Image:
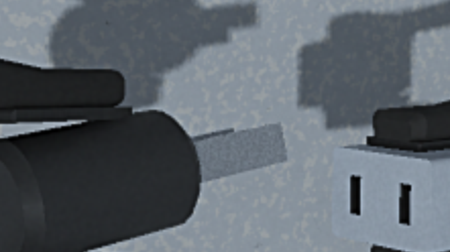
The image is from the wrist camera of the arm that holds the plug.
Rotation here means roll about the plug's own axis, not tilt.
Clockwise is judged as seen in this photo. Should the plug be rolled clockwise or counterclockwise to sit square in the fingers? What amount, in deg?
clockwise, 5°

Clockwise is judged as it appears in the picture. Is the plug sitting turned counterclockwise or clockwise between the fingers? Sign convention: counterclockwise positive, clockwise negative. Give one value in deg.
5
